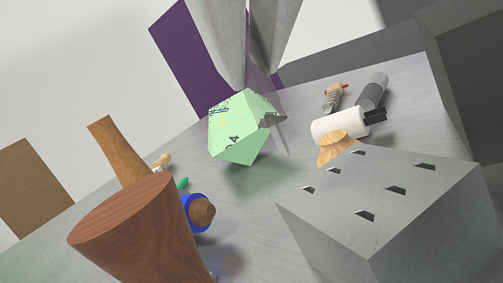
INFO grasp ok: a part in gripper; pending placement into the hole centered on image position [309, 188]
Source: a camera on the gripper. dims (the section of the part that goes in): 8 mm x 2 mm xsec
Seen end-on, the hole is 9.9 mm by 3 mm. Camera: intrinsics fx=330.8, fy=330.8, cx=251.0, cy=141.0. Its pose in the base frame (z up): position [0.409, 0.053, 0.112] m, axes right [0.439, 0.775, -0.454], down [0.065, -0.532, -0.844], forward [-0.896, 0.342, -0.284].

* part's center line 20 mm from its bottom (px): (267, 111)
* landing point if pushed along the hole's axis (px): (310, 201)
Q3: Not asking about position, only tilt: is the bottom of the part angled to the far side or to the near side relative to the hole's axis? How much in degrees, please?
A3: 1 degree to the near side
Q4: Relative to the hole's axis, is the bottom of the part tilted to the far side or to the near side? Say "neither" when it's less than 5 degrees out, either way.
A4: neither
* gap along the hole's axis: 23.9 mm
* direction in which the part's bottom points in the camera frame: [0.40, 0.88, 0.27]
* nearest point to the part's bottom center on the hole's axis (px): (287, 145)
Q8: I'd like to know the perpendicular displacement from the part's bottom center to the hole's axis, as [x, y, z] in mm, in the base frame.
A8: [-8.1, 6.4, 0.0]
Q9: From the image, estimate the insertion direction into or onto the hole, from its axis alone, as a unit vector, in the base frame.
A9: [0.00, 0.00, -1.00]
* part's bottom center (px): (286, 155)
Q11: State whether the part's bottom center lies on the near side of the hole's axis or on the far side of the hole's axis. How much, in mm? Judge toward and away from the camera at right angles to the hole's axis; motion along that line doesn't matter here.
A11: 10.0 mm to the near side
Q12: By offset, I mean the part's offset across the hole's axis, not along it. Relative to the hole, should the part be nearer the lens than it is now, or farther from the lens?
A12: Farther
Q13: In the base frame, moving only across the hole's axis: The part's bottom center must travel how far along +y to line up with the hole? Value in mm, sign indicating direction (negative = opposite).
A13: 6.4
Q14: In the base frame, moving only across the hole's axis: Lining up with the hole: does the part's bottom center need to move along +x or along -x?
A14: -x
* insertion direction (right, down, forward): [0.45, 0.84, 0.28]
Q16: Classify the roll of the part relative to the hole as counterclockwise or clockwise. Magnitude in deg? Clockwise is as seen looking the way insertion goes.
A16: 1 degree clockwise
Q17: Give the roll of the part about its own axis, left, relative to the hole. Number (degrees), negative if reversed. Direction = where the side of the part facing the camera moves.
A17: 1
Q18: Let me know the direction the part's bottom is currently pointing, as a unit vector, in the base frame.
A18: [-0.01, -0.06, -1.00]
